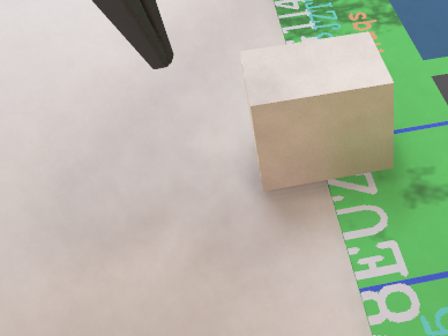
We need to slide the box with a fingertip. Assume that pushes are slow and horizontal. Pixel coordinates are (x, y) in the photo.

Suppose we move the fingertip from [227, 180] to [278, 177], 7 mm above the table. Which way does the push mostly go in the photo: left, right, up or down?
right

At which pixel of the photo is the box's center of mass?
[317, 110]

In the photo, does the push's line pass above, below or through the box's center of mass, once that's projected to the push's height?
Below it

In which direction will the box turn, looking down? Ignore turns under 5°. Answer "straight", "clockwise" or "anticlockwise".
anticlockwise
